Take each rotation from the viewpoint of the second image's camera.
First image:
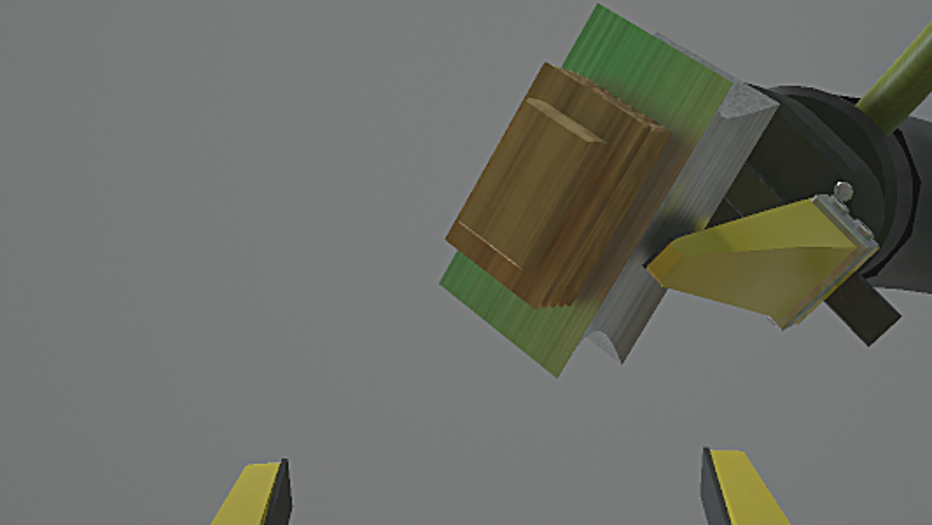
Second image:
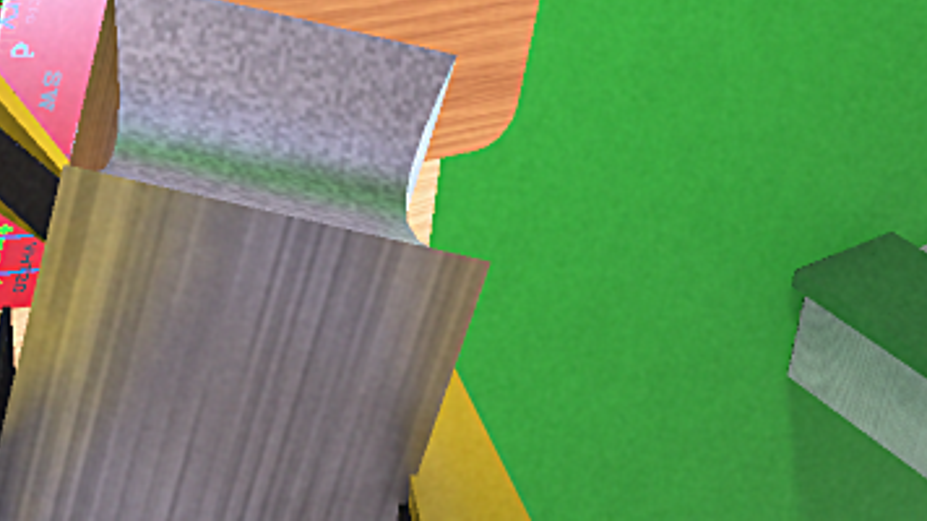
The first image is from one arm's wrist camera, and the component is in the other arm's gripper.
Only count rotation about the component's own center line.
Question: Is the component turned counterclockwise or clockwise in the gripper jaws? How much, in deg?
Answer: 14 deg clockwise
